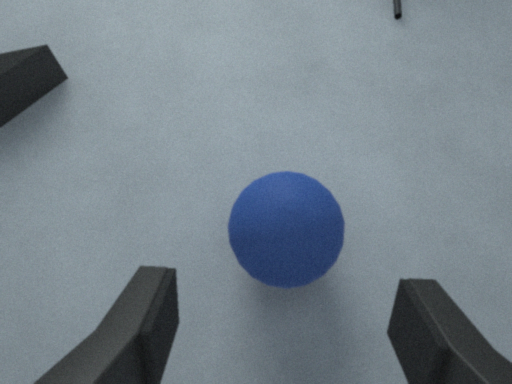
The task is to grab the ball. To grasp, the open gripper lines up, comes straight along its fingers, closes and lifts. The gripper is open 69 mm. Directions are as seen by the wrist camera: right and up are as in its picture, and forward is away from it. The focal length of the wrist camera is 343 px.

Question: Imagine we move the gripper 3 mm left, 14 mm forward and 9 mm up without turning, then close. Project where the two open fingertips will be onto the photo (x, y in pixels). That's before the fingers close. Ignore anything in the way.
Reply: (178, 259) and (368, 268)

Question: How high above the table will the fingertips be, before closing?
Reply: 28 mm

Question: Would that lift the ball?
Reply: No

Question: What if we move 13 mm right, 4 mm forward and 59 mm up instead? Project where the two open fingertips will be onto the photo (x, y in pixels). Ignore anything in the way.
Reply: (220, 117) and (426, 125)

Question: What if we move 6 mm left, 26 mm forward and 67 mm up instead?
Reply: (177, 108) and (350, 116)

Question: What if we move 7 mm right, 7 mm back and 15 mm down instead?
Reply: (195, 354) and (424, 365)

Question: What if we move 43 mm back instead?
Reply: (129, 360) and (478, 377)

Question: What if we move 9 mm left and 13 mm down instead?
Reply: (150, 335) and (364, 345)

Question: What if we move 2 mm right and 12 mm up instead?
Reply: (184, 258) and (398, 268)
